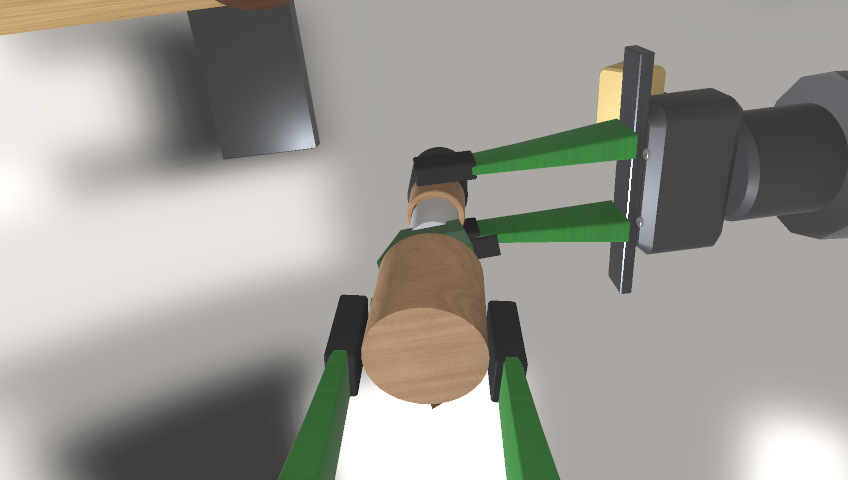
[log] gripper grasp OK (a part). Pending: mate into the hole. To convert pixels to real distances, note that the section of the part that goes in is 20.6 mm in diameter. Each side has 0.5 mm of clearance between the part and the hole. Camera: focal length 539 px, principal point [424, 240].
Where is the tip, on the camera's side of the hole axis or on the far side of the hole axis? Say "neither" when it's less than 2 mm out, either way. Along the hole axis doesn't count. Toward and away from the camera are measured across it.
Camera's side
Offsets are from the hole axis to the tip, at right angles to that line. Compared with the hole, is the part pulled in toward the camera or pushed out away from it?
Pulled in
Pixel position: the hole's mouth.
[435, 217]
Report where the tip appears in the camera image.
[435, 218]
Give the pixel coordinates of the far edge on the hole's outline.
[434, 237]
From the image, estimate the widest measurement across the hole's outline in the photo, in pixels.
47 px
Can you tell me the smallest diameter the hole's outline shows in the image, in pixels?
41 px
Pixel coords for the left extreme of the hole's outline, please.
[412, 215]
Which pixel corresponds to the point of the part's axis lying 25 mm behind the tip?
[433, 248]
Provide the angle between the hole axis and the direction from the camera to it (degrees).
28°
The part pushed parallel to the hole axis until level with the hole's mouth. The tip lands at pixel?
[436, 206]
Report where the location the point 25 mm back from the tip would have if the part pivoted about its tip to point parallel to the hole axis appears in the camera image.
[433, 248]
